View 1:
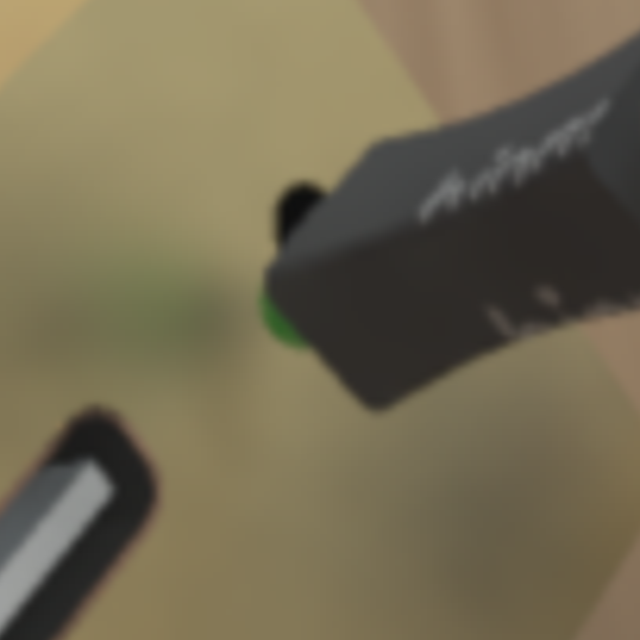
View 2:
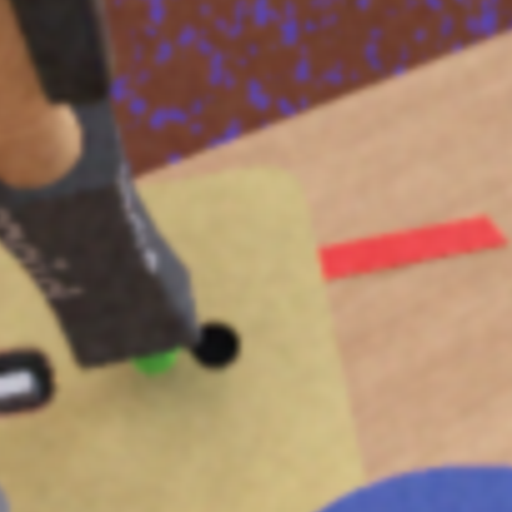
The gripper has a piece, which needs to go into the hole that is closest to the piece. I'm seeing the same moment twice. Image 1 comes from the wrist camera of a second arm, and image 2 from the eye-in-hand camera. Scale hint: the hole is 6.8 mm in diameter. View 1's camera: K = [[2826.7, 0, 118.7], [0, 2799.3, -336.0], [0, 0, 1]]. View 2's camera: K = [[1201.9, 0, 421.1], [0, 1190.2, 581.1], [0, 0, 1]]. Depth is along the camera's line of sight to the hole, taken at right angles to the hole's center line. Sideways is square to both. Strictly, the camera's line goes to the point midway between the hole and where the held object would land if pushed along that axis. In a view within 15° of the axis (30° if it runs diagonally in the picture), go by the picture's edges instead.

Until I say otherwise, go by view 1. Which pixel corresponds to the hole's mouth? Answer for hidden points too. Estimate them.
(309, 230)

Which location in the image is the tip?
(295, 306)

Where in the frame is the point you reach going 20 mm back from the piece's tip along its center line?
(468, 238)

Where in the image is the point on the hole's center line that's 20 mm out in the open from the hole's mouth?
(519, 190)

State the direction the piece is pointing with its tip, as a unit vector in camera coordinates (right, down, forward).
[-0.47, 0.39, 0.79]

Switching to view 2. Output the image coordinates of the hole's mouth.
(214, 345)

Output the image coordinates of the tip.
(154, 354)

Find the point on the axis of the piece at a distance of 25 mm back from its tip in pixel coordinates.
(94, 250)

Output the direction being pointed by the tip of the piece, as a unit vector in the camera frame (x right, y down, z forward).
[0.04, 0.26, 0.96]

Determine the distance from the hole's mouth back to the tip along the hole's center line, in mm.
3.7 mm

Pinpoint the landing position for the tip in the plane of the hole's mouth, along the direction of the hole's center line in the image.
(158, 362)

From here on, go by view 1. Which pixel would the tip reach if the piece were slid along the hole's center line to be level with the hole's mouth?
(258, 312)

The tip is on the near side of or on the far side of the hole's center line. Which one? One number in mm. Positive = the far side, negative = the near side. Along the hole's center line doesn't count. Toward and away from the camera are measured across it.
-5.9

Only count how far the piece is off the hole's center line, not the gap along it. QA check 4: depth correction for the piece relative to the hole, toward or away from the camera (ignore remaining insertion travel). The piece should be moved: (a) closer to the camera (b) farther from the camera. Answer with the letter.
b

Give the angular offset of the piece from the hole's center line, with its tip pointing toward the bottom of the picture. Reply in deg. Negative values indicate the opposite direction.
7

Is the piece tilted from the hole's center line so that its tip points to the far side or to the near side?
Far side

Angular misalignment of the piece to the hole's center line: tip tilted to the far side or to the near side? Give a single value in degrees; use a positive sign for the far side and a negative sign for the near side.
9

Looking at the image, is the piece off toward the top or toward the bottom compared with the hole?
It's off toward the bottom of the image.
